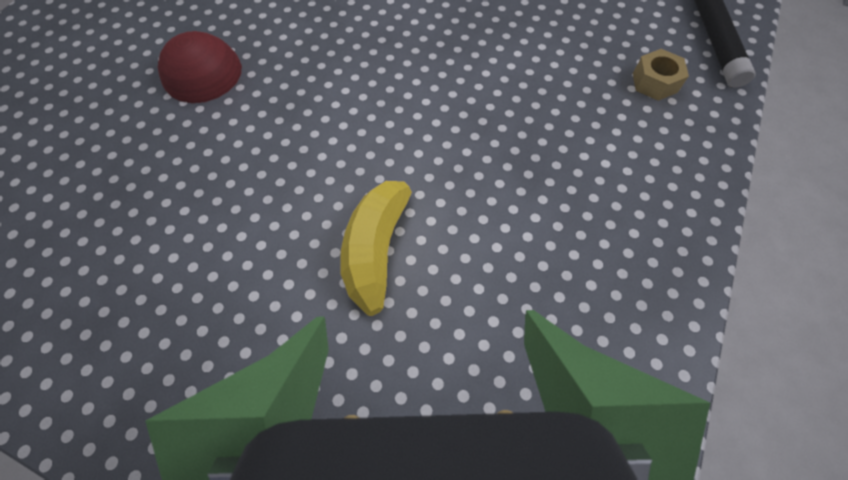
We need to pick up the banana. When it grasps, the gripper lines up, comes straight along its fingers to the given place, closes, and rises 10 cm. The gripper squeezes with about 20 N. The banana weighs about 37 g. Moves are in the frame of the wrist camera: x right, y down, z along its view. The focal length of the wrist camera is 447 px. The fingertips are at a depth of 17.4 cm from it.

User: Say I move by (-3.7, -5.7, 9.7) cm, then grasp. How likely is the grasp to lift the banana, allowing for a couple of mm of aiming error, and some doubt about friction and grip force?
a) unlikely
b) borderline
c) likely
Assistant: a
